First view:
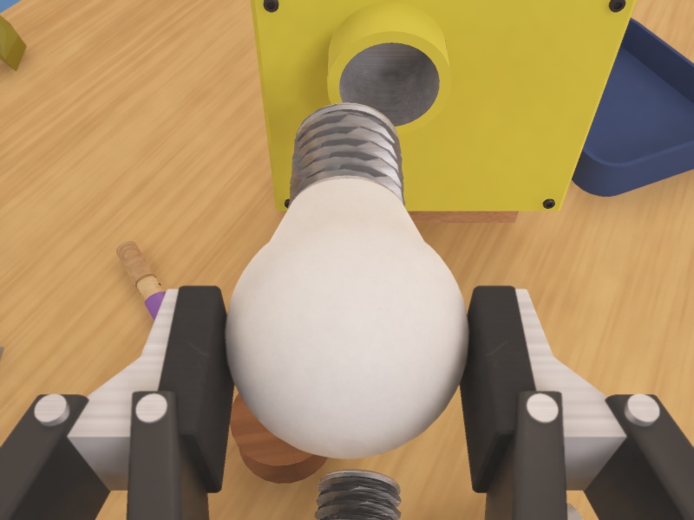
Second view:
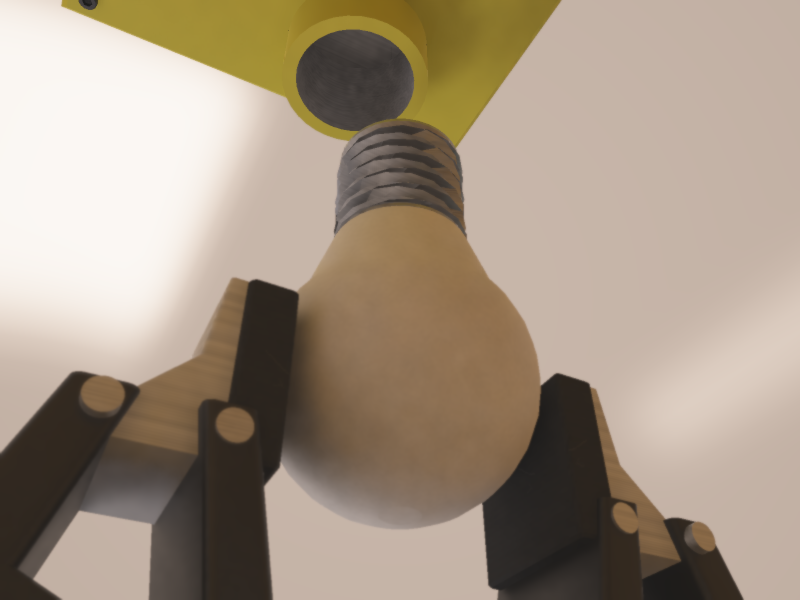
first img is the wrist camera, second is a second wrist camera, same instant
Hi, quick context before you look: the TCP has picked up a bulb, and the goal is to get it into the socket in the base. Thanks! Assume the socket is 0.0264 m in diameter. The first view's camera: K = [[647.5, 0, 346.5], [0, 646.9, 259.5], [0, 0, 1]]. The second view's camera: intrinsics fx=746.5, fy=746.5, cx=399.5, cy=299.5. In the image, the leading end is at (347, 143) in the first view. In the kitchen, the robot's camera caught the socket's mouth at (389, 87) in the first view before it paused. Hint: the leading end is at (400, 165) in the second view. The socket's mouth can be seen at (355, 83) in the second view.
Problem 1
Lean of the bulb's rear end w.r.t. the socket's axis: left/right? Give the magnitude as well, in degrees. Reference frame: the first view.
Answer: 0 degrees
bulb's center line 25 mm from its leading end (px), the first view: (347, 219)
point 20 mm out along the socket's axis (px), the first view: (392, 136)
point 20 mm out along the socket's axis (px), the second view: (351, 140)
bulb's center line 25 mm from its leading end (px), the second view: (400, 252)
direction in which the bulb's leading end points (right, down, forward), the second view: [0.00, -0.77, 0.64]
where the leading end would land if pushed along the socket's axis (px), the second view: (400, 101)
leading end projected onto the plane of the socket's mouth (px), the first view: (347, 88)
